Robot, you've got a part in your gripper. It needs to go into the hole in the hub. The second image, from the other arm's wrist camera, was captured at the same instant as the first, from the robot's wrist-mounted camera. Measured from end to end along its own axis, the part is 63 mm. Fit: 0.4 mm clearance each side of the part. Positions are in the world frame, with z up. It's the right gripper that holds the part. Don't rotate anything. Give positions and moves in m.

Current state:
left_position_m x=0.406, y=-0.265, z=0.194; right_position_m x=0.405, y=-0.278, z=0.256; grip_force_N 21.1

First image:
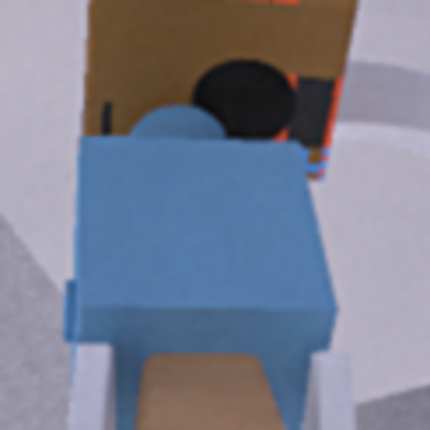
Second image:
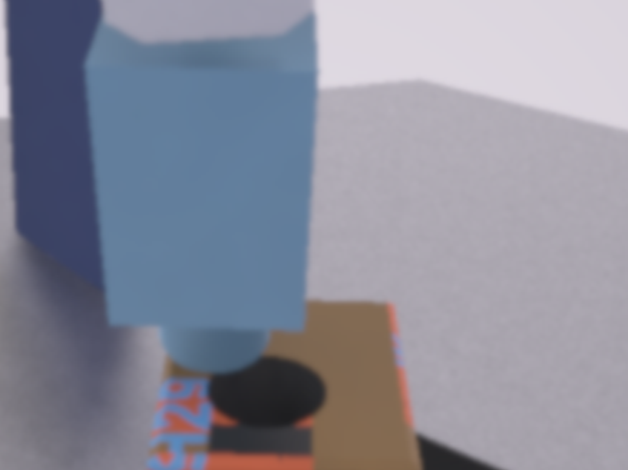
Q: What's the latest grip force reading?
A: 21.1 N
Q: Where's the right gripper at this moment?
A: x=0.405, y=-0.278, z=0.256
